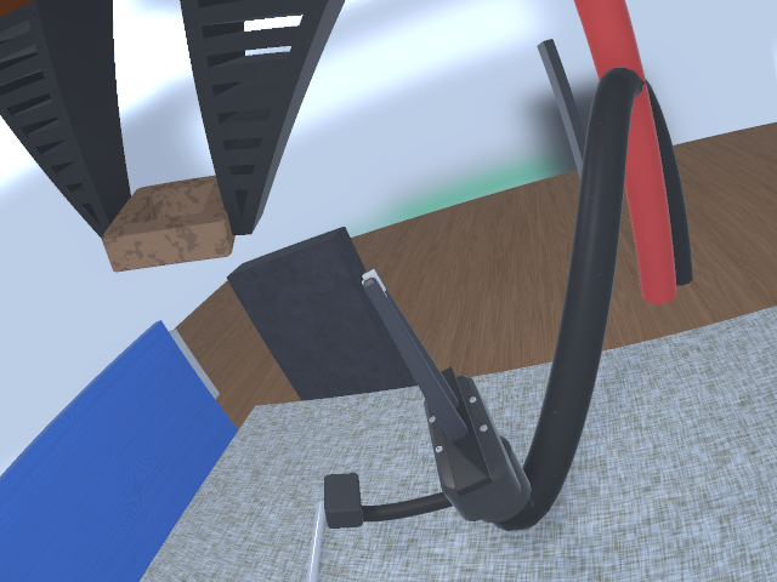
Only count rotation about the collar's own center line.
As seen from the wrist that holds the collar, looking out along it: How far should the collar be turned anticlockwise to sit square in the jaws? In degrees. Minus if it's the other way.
-12
